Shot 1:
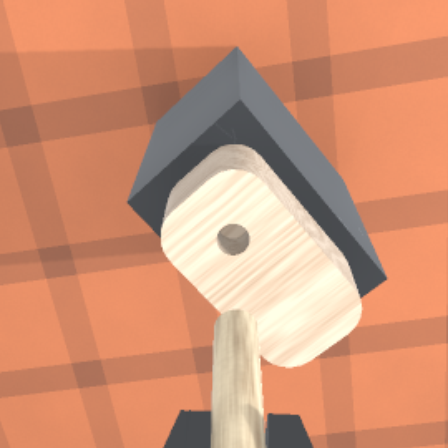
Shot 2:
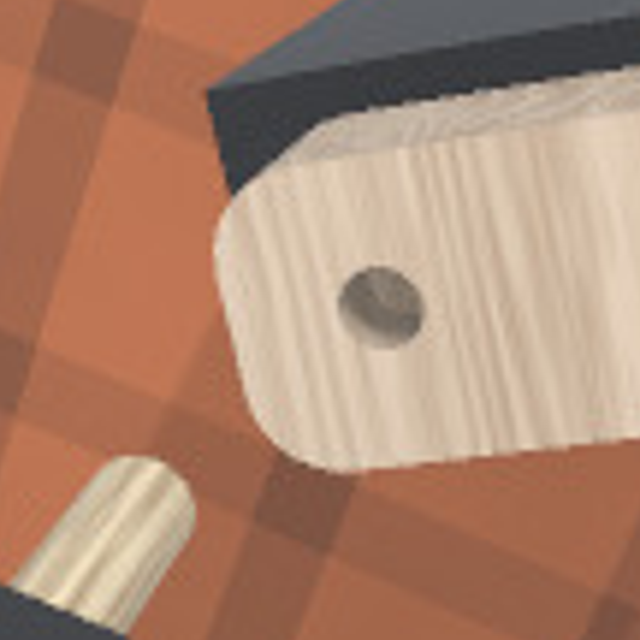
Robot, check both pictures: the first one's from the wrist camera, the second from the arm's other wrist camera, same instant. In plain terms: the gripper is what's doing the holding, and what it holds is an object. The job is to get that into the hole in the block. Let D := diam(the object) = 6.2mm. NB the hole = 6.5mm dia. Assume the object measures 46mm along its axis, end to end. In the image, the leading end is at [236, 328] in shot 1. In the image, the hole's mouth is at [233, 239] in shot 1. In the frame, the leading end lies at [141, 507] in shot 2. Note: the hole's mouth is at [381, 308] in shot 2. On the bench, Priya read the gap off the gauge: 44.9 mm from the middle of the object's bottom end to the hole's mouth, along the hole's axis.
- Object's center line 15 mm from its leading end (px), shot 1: [237, 389]
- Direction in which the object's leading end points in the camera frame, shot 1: [0.02, -0.56, 0.83]
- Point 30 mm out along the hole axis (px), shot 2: [273, 452]
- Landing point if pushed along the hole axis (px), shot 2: [335, 278]
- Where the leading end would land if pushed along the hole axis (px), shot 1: [234, 219]

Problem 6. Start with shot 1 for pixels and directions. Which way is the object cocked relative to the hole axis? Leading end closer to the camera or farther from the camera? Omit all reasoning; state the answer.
Closer

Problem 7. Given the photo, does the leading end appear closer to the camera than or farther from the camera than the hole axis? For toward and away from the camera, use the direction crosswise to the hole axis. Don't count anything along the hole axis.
Closer

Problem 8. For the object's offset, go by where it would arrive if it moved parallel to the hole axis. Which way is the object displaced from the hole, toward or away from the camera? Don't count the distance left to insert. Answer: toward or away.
toward
